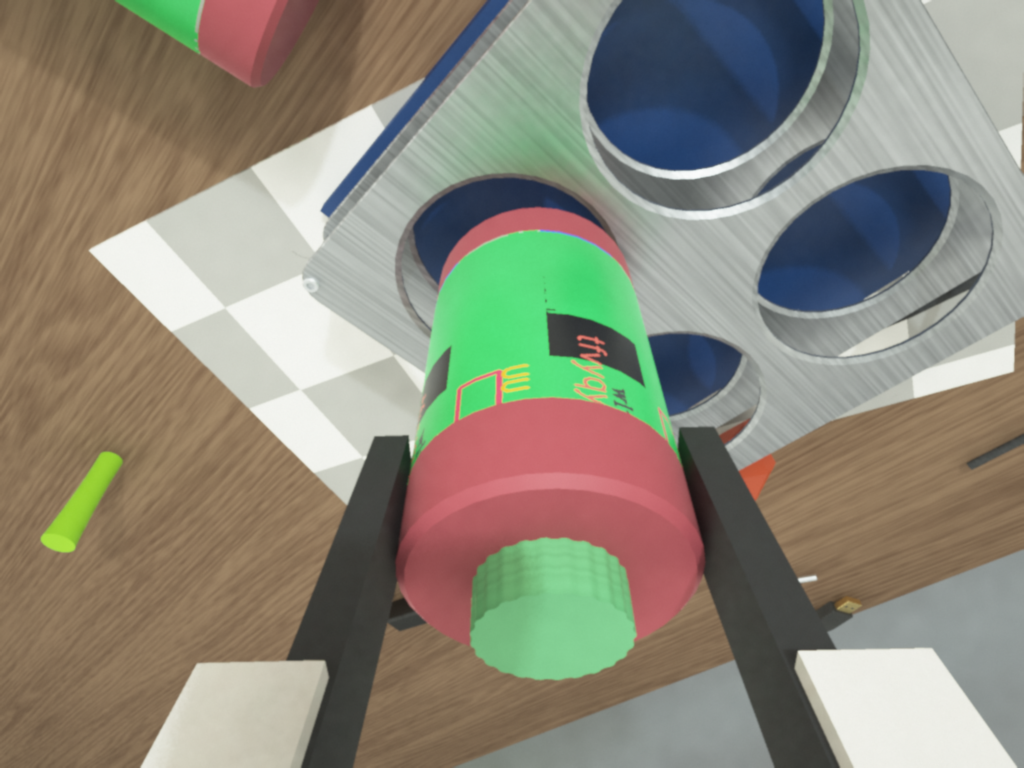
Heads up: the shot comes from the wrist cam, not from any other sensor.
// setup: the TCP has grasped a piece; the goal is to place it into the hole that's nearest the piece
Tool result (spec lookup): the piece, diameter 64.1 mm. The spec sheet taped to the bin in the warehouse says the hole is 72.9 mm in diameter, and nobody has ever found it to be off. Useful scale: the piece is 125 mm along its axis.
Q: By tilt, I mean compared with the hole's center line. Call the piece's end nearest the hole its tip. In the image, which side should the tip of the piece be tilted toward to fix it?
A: Right

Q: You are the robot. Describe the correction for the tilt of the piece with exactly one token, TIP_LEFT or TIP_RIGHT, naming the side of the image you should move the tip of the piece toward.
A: TIP_RIGHT

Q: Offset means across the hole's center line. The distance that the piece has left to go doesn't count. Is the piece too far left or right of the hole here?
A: right

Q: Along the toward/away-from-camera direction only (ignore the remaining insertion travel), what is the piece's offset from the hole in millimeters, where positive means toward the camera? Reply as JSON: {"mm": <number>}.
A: {"mm": -2.6}

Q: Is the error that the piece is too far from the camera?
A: Yes

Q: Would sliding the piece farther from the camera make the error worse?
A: Yes

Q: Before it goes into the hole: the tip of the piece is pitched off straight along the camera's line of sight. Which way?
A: Away from the lens

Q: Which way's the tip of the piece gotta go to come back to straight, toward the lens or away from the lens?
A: Toward

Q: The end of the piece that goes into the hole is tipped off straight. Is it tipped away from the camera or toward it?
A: away
